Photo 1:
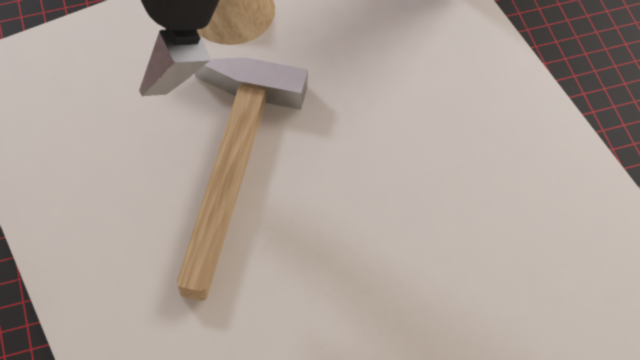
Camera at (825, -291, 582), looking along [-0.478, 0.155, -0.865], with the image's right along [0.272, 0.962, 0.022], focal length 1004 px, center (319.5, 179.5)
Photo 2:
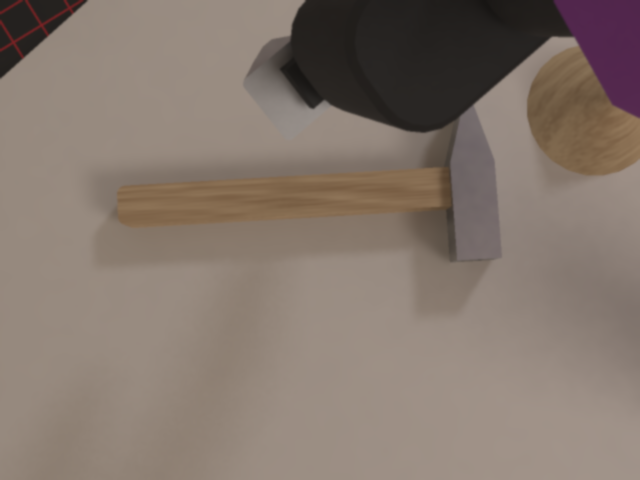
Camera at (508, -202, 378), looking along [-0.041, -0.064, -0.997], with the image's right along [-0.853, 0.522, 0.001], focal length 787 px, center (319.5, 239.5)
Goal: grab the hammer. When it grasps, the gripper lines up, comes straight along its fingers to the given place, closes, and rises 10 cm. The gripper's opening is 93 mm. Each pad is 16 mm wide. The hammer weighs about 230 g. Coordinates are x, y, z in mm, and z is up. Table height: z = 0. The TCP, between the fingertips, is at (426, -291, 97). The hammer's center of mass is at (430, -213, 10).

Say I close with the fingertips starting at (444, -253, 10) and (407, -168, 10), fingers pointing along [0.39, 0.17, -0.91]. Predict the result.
It's held firmly, and lifts cleanly.
